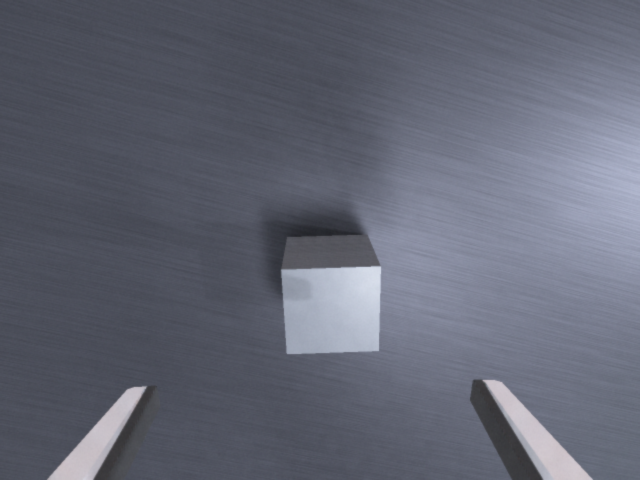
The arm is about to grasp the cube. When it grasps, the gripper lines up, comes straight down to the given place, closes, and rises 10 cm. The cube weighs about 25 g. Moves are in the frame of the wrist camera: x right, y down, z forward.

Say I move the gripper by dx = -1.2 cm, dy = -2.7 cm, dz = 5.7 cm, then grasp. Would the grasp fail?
No

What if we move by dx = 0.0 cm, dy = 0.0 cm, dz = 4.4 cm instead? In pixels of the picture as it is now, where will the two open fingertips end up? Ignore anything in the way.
(213, 343) and (420, 339)

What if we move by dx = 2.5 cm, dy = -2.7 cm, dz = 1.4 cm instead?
(278, 268) and (545, 264)

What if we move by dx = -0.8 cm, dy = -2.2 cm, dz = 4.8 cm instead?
(194, 277) and (396, 274)

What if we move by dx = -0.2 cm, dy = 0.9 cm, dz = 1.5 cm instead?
(175, 407) and (440, 402)
